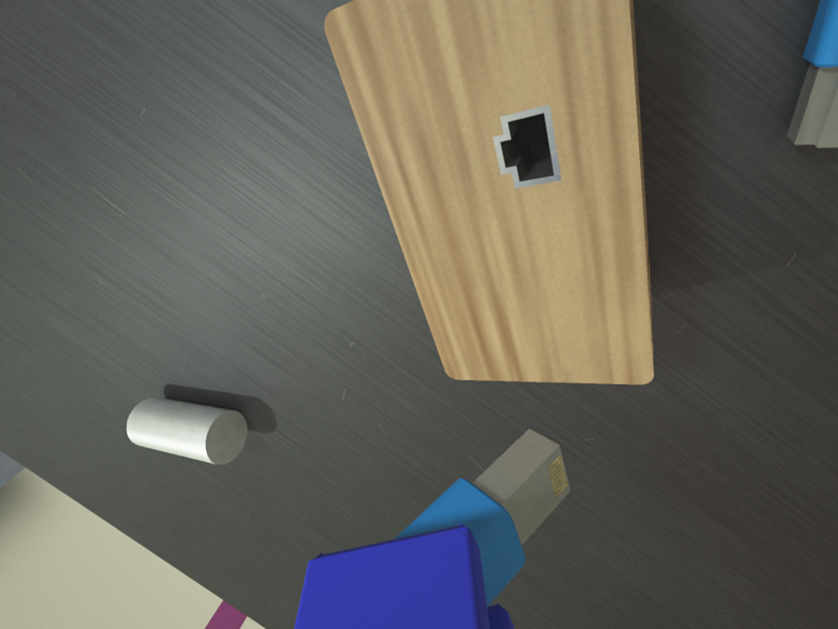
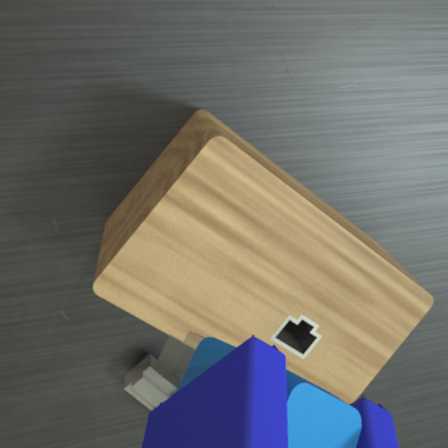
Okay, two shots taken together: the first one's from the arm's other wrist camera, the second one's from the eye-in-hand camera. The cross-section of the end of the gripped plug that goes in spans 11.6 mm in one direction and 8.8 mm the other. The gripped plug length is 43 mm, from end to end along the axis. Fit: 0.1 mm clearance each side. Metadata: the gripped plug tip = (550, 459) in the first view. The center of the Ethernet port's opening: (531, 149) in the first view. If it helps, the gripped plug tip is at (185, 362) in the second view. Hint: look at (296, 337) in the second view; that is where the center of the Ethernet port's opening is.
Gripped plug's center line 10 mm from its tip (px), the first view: (513, 497)
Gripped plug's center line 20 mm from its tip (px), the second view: (232, 391)
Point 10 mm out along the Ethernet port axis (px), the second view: (307, 360)
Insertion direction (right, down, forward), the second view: [-0.25, -0.20, 0.95]
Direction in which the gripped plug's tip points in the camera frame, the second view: [-0.54, 0.19, 0.82]
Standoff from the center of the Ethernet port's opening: 37 mm
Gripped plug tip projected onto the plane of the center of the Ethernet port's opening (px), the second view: (174, 269)
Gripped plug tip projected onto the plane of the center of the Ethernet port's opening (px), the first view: (573, 335)
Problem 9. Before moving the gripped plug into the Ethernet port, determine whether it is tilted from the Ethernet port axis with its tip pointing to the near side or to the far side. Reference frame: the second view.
Far side
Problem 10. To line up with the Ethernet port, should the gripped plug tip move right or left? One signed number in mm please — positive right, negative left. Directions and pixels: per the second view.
27
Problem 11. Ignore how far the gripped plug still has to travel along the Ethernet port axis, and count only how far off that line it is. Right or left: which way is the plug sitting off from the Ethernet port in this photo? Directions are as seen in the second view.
left
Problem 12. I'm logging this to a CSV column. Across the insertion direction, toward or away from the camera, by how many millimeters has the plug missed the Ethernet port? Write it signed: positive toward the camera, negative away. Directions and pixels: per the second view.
36
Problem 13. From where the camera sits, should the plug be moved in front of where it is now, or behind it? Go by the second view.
behind
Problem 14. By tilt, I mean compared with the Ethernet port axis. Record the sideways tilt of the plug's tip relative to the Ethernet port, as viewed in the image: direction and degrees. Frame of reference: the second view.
Left, 24.1°
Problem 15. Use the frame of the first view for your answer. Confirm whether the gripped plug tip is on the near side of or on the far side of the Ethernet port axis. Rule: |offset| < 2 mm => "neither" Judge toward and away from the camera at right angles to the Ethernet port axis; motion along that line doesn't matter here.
Far side
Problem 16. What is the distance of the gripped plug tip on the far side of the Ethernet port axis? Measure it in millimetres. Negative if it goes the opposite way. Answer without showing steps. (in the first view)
41
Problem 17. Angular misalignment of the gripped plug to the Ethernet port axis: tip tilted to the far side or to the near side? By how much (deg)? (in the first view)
11.5° to the near side
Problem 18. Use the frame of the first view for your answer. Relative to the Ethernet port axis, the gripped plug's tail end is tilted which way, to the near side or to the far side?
Far side
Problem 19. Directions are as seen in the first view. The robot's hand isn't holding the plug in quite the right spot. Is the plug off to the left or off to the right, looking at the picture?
It's off to the right.
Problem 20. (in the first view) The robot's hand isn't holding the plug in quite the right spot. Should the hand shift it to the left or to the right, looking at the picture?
It should shift it to the left.
